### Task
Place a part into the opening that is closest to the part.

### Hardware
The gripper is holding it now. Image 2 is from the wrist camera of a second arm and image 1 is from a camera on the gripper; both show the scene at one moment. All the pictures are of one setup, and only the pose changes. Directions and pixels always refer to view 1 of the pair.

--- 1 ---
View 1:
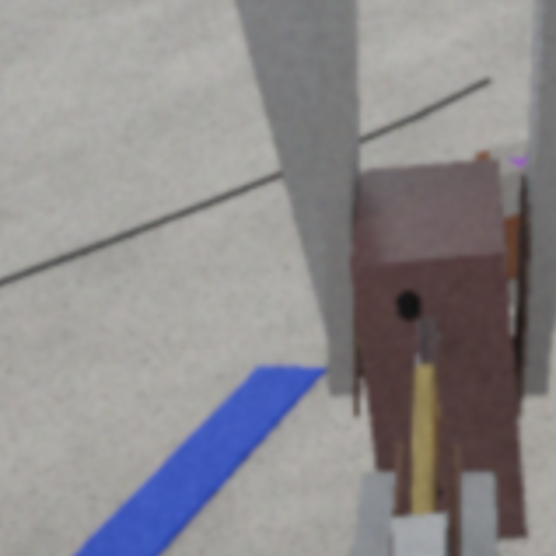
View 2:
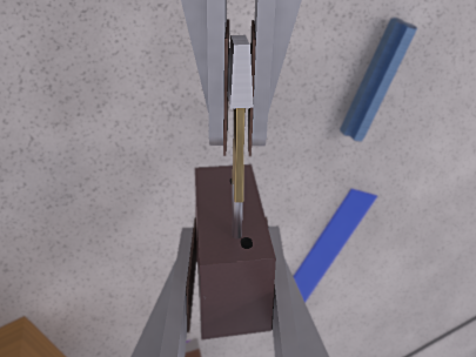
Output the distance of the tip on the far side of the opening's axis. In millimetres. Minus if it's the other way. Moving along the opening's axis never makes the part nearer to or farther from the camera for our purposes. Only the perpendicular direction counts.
2.8
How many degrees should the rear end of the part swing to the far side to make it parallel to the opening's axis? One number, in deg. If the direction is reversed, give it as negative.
-0.9
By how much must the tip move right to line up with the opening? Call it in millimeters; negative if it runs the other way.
-2.4
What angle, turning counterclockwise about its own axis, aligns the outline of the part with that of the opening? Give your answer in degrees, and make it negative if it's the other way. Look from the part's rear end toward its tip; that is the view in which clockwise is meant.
0.1
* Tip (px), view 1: (428, 328)
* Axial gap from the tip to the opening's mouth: 0.2 mm

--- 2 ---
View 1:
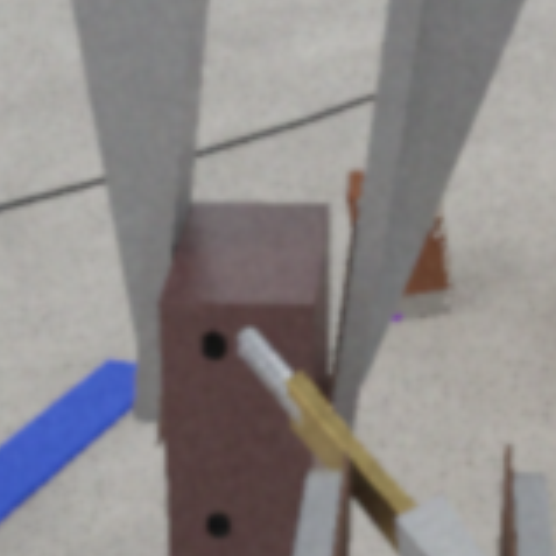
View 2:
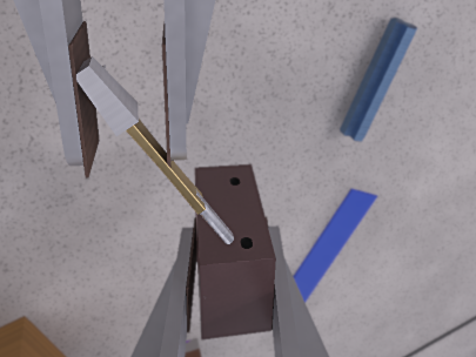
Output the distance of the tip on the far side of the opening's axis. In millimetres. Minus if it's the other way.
-5.6
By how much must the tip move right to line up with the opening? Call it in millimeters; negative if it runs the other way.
-3.5
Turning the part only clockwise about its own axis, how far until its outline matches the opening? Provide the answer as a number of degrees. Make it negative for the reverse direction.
6.4
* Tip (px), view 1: (247, 341)
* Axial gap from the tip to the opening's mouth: 5.9 mm
